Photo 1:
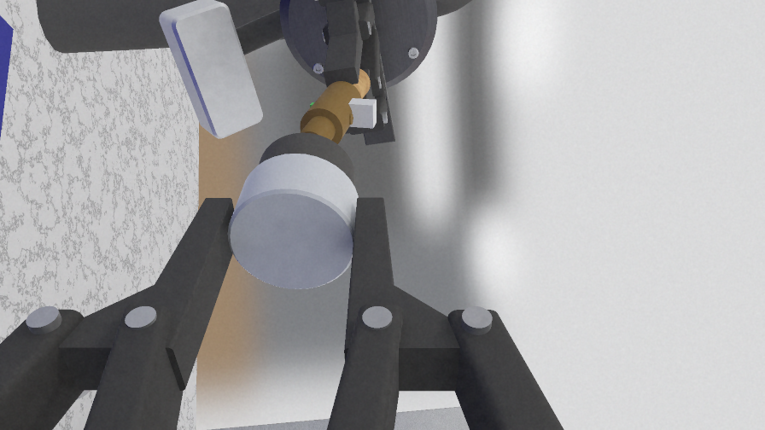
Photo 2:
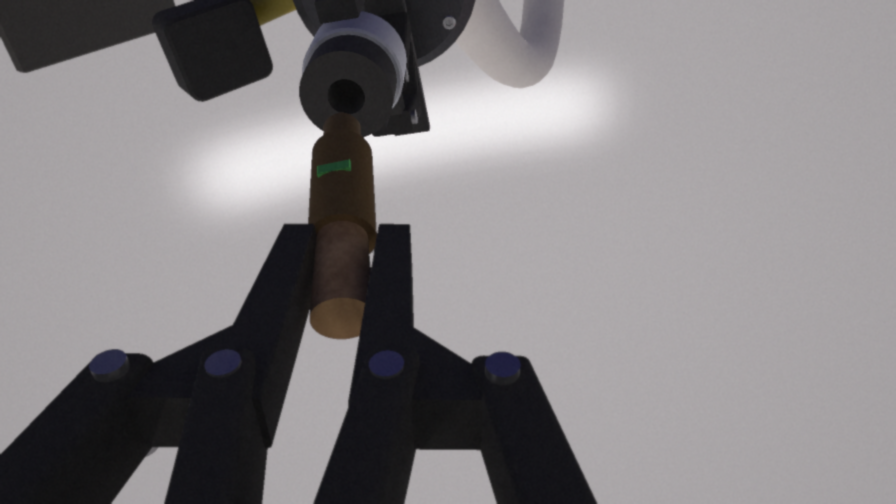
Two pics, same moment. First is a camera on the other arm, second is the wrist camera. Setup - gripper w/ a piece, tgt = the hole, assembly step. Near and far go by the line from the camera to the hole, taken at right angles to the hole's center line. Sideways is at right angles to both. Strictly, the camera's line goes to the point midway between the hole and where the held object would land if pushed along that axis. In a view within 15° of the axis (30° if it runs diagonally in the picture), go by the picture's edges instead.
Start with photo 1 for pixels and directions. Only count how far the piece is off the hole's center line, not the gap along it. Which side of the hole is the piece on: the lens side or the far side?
the far side
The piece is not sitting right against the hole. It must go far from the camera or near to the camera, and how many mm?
Near to the camera, by 3 mm.
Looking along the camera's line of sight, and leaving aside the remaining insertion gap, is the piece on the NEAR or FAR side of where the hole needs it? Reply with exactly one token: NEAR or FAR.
FAR
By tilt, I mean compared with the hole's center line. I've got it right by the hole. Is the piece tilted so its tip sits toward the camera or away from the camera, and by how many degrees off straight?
Tip toward the camera, 3.0°
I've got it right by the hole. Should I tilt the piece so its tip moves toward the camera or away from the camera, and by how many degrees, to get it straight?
Tip away from the camera, 3.0°
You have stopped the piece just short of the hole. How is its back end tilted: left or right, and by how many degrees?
Right, 10.9°
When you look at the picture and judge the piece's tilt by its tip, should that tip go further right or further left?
The tip should go further right.
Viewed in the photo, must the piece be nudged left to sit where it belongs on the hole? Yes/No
No
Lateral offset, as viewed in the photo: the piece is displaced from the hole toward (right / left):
Left
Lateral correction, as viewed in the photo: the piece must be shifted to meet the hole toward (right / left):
Right
